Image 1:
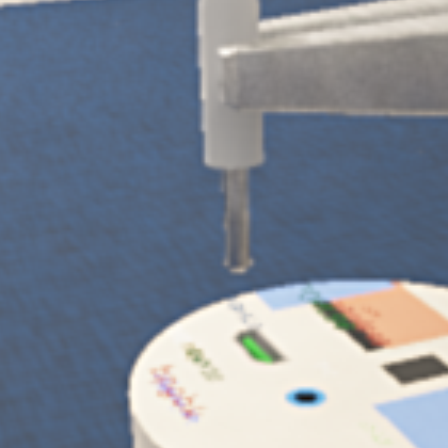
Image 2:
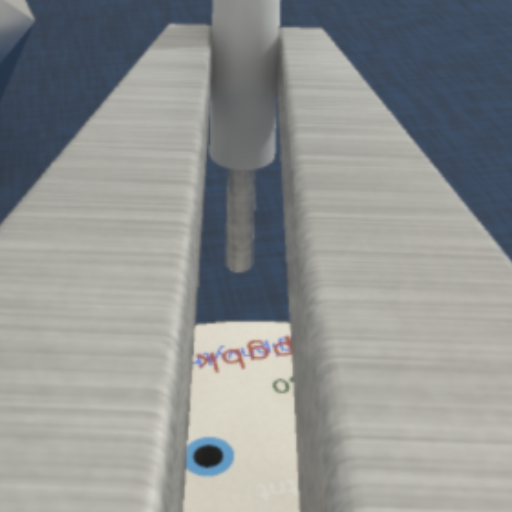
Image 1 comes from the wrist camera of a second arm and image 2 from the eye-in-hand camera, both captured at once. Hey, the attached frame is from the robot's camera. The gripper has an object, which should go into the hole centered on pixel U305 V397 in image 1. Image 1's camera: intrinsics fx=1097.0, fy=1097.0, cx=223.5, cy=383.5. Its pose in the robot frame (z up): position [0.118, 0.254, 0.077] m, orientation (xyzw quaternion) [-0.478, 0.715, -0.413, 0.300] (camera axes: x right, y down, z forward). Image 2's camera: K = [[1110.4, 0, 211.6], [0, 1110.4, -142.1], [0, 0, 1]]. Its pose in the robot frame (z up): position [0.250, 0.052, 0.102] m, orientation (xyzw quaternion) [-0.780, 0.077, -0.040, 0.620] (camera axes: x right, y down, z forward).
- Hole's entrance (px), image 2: [208, 456]
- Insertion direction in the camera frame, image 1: [0.03, 0.88, 0.48]
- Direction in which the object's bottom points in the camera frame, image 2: [-0.02, 0.97, 0.23]
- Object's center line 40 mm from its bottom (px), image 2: [246, 6]
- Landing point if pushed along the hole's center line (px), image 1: [242, 390]
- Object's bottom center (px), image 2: [239, 266]
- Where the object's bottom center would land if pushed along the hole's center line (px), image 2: [243, 404]
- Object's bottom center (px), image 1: [238, 268]
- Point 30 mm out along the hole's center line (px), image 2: [200, 267]
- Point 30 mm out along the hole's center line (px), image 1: [306, 234]
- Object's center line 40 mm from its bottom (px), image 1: [228, 16]
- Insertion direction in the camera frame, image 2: [0.03, 0.97, 0.23]
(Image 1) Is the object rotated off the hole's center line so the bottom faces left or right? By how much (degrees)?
Right, 1°
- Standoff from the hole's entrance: 23.1 mm
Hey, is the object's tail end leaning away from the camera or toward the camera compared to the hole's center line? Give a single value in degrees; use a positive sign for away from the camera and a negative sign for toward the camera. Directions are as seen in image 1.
+3
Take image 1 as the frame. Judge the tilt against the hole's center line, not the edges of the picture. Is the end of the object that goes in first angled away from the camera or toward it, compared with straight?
toward
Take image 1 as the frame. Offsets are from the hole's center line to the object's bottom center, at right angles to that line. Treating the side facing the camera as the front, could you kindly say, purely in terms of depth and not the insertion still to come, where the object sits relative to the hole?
Behind it
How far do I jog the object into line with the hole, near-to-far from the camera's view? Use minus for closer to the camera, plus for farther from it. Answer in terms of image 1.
-2.7 mm
